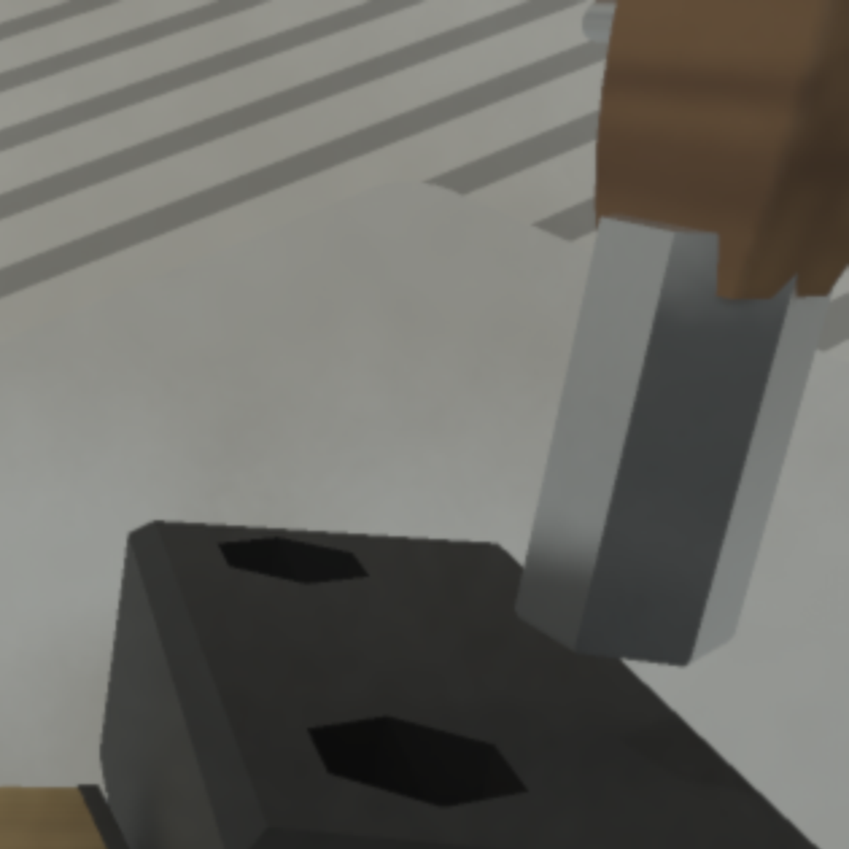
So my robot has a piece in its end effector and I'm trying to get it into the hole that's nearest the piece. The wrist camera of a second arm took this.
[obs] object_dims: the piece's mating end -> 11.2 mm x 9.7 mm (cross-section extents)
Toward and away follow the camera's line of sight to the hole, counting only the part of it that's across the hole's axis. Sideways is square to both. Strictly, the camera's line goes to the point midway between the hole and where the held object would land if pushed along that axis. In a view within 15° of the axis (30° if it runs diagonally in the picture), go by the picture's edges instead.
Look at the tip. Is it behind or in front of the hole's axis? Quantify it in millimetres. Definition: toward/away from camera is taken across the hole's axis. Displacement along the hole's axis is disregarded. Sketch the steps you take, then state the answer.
Tip at (619, 629), hole at (413, 758)
Gap along the axis ≈ 7.1 mm
Pushed straight in, it lands at (590, 739)
Its miss has a component of 56.7 px away from the viewer
Scale that way ≈ 6.34 px/mm
Offset = 56.7 / 6.34 = 8.9 mm
Answer: 8.9 mm behind
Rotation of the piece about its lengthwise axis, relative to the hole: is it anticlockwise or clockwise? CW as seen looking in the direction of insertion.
anticlockwise
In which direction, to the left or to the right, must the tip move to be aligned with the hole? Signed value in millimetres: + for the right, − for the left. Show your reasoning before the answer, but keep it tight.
Tip at (619, 629), hole at (413, 758)
Gap along the axis ≈ 7.1 mm
Pushed straight in, it lands at (590, 739)
Its miss has a component of 168.3 px to the right
Scale that way ≈ 19.16 px/mm
Offset = 168.3 / 19.16 = 8.8 mm
Answer: -8.8
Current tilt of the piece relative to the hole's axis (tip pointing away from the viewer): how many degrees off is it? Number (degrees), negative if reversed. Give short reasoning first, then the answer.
If it were straight, the piece would be seen about 73° from end-on
It's seen about 70° from end-on
Its back end leans 73 - 70 = 3° toward the viewer, so its tip points away from the viewer
Answer: 3
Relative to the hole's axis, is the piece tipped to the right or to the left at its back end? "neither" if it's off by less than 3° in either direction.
neither
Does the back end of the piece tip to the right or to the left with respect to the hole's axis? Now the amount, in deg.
1° left
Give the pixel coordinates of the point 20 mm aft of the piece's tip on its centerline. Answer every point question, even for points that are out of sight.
(707, 283)
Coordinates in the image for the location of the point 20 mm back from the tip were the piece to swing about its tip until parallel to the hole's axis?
(712, 281)
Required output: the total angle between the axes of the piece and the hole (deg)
3
